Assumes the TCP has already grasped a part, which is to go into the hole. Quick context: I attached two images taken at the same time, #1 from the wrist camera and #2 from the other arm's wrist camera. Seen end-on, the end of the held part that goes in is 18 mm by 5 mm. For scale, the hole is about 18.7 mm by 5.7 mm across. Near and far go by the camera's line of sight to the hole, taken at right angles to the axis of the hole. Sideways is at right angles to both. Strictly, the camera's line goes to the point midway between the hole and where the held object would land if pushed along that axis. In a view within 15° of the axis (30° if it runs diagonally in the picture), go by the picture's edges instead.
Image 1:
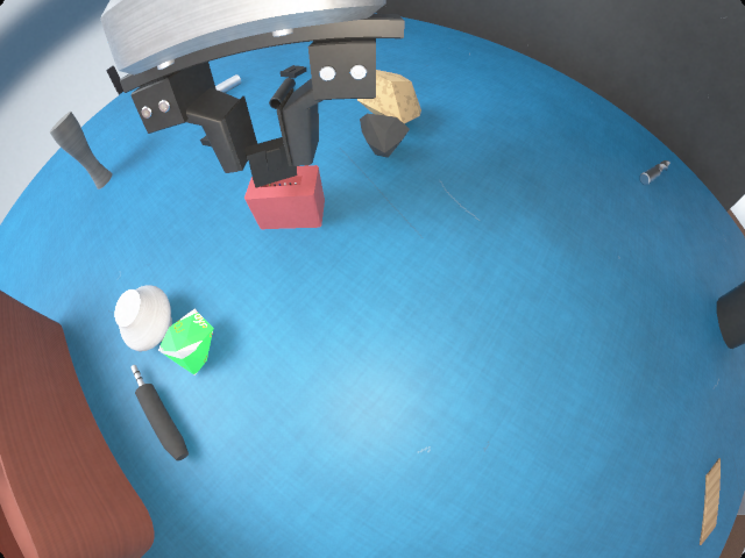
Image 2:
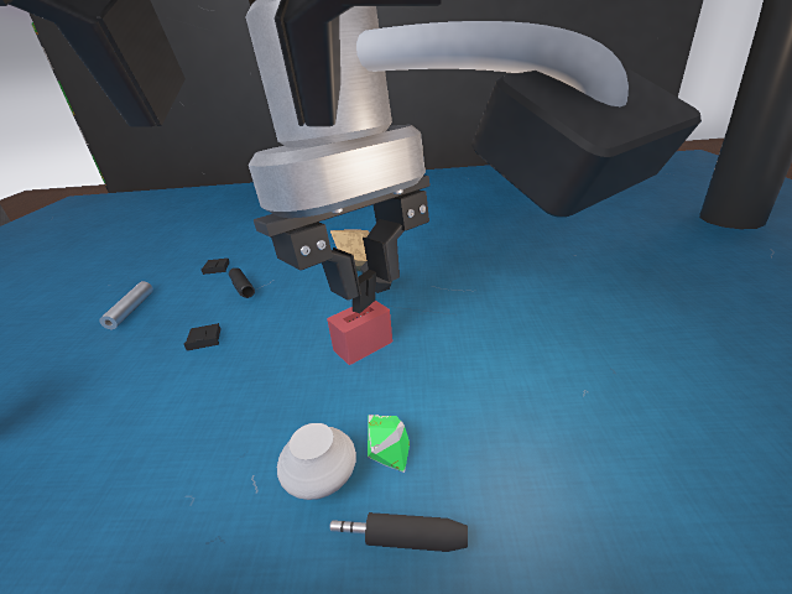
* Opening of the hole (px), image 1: (281, 181)
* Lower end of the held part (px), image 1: (275, 178)
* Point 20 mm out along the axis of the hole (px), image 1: (270, 147)
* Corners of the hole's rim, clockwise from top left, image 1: (263, 178), (302, 175), (300, 184), (260, 187)
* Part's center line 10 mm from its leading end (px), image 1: (272, 160)
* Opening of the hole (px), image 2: (358, 314)
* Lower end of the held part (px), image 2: (364, 306)
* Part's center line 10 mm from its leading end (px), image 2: (364, 290)
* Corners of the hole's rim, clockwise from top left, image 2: (342, 318), (369, 306), (374, 310), (347, 322)
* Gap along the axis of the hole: 8.4 mm
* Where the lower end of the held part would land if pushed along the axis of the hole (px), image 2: (365, 318)
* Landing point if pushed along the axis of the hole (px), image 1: (279, 191)

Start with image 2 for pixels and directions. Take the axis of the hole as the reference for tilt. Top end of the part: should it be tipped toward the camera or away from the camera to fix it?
toward

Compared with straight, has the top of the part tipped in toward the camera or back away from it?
It has tipped 4 degrees back away from the camera.

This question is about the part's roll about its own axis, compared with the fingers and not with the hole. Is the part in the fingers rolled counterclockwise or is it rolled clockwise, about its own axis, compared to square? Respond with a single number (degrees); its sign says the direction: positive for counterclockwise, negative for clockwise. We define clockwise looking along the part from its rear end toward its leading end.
+27

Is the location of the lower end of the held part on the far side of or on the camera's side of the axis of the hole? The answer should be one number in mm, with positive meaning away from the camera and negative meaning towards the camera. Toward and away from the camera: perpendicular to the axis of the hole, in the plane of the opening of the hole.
-5.4

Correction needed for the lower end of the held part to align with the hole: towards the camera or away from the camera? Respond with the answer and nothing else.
Away

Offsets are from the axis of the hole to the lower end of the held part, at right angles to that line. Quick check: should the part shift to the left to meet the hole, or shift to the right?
It should shift to the left.

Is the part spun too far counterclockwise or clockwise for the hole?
Counterclockwise

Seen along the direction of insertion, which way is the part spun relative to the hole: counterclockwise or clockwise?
It's spun counterclockwise.

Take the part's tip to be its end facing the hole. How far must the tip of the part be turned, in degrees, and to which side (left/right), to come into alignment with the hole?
8 degrees, right

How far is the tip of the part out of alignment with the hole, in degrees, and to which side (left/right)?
8 degrees, left
